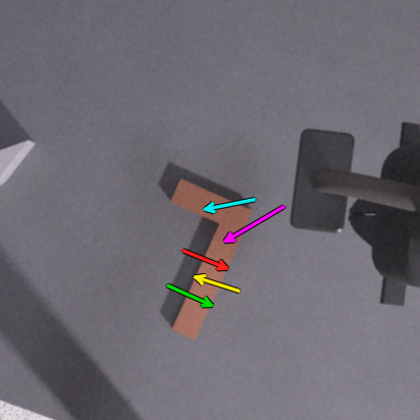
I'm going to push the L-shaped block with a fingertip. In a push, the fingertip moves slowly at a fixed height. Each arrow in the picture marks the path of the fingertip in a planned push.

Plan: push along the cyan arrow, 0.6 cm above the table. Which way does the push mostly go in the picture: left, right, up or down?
left

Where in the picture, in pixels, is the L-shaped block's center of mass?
[209, 250]

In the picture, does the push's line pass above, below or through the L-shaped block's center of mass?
Above it

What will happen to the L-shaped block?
It slides, and turns counterclockwise by about 15° (seen from above).
